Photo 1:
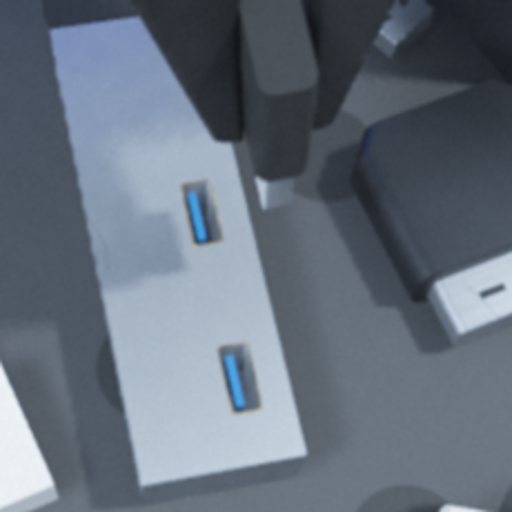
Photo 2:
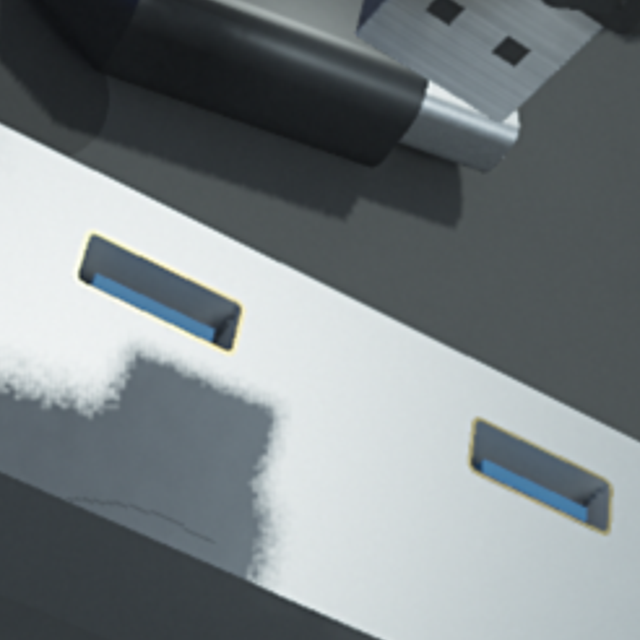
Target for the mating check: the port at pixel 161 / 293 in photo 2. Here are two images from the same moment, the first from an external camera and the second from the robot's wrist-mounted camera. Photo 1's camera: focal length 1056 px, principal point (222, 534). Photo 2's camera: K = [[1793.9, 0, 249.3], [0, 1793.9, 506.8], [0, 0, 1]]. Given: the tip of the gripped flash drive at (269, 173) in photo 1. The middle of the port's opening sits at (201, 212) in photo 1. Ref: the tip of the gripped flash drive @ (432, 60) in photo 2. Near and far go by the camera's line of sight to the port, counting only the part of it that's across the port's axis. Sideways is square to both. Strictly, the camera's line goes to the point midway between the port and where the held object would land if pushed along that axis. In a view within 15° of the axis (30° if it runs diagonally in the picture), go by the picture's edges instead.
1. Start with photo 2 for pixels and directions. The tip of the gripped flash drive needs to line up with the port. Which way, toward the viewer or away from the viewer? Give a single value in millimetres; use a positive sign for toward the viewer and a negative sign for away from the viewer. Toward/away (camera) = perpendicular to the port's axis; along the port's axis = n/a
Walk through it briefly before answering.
Photo 2: leading end at (432, 60), port at (161, 293)
Photo 1: leading end at (269, 173), port at (201, 212)
Let g be the gap along the axis, d the offset away from photo 2's camera, and s the offset to the right in photo 2
s ≈ 5.3 mm
In photo 2 it looks 23.3 mm out along the axis: 0.71 g + 0.7 d - 0.02 s = 23.3
In photo 1 it looks 10.5 mm across the axis (right is positive): 1.0 d - 0.04 s = 10.5
Solving: g = 22.4 mm, d = 10.7 mm
Final answer: 10.7
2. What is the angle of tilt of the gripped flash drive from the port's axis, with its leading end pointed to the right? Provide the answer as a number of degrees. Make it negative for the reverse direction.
-5
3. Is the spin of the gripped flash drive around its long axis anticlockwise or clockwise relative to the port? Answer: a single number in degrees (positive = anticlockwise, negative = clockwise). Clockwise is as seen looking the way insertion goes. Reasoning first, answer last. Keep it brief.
Across its leading end, its midline runs from (358, 14) to (504, 104)
Matched to the port, that would run from (358, 14) to (504, 104)
So it's rolled about 0°
Final answer: 0
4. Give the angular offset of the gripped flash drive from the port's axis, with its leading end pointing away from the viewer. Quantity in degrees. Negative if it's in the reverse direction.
3
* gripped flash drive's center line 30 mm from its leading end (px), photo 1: (276, 58)
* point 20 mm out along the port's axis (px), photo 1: (205, 147)
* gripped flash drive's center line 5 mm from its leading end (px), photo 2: (476, 14)
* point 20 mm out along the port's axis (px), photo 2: (291, 112)
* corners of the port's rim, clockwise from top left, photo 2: (89, 230), (243, 305), (231, 355), (74, 280)
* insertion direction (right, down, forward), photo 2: [-0.45, 0.49, 0.75]
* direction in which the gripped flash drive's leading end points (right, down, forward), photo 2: [-0.49, 0.41, 0.77]
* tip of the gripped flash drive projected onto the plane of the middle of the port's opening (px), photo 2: (277, 257)
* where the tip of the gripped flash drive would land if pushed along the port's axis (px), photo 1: (258, 244)
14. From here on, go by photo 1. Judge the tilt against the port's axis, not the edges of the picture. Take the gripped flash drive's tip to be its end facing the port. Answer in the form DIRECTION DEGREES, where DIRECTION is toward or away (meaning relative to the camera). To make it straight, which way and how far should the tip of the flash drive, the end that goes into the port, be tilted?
toward 5
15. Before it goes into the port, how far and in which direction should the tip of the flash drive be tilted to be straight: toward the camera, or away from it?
5° toward the camera
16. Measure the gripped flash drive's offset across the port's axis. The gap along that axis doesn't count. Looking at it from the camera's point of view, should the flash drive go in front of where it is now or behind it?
behind
